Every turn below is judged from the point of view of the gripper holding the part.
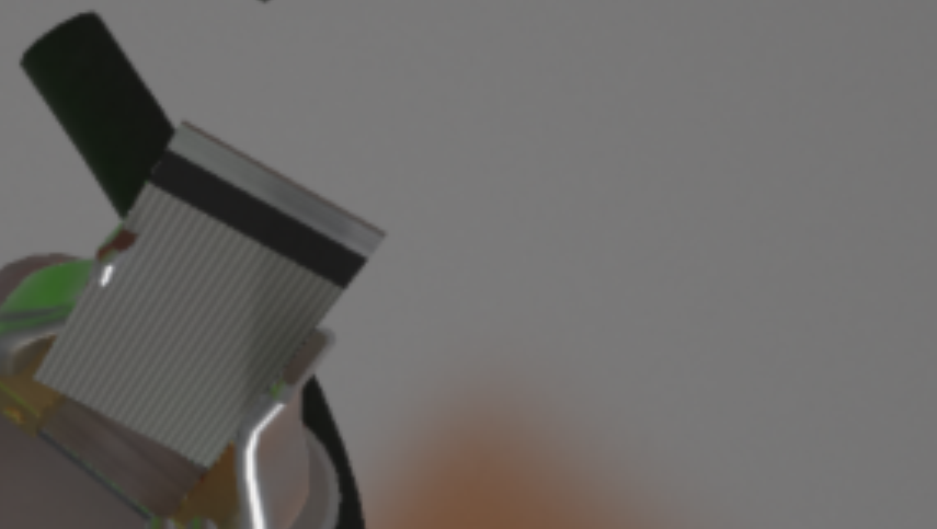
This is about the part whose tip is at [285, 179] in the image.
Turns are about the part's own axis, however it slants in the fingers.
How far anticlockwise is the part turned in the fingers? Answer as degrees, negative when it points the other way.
-14
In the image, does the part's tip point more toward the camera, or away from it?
toward
